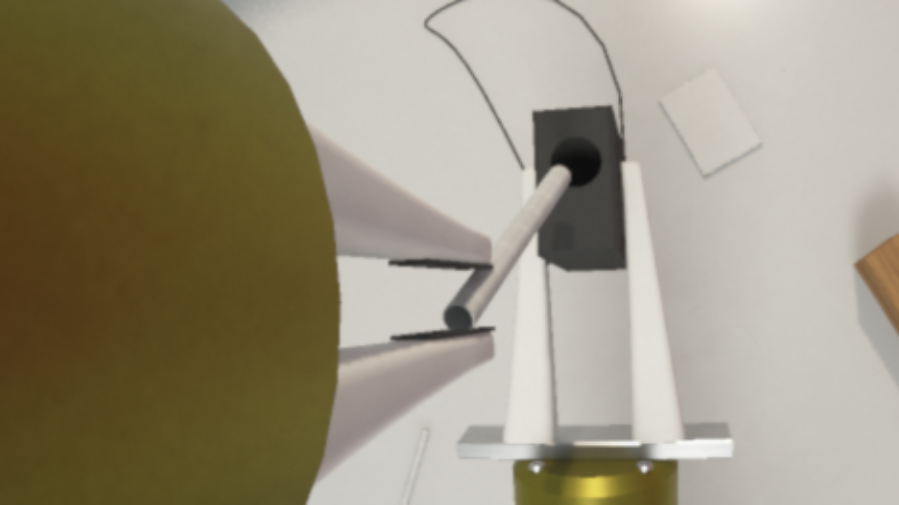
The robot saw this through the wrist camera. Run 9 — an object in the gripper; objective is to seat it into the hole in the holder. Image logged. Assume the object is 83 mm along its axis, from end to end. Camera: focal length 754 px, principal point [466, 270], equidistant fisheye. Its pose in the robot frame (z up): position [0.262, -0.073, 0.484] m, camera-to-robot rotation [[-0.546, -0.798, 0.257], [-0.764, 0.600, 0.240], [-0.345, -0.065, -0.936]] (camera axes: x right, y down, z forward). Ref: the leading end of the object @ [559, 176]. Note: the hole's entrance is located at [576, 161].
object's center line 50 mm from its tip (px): [509, 247]
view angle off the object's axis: 22 degrees
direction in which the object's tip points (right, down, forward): [0.32, -0.41, 0.85]

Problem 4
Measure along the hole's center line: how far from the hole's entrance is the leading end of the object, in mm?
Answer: Unclear from nearly end-on: probably 0 to 21 mm. A side view would settle it.
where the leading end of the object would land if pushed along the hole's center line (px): [564, 183]

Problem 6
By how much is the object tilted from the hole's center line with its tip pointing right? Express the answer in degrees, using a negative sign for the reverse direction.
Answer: 6

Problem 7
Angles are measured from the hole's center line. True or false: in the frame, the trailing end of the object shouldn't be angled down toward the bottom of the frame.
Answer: True

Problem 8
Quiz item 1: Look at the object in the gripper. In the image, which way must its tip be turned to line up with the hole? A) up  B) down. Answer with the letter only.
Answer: B

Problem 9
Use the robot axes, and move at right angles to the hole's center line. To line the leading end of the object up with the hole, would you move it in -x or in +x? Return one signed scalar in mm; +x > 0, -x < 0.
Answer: 3

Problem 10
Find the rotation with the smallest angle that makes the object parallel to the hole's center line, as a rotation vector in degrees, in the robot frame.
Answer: [21, 19, 3]

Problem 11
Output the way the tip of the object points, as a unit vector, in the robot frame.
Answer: [0.37, -0.29, -0.88]

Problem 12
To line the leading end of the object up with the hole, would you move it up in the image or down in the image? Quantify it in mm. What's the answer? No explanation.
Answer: up, 6 mm

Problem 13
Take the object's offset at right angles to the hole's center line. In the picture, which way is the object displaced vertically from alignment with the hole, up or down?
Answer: Down

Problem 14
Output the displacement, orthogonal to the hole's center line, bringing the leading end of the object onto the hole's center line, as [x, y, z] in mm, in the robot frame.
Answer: [3.1, -6.4, -0.3]
